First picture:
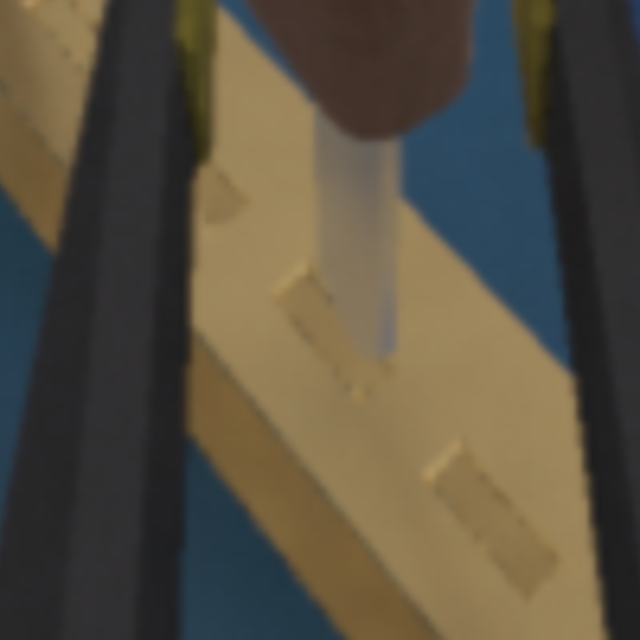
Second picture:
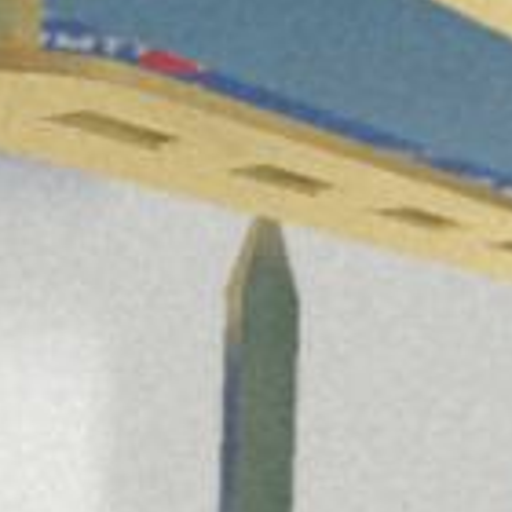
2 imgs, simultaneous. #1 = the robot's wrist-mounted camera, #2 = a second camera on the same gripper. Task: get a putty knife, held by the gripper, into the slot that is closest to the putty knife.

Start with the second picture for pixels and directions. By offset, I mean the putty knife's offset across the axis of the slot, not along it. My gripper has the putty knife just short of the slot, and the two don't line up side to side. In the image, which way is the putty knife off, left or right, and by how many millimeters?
Left, 2.6 mm

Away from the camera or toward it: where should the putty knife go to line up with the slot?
Away from it

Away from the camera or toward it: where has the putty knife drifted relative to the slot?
Toward it

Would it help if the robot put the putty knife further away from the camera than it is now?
Yes
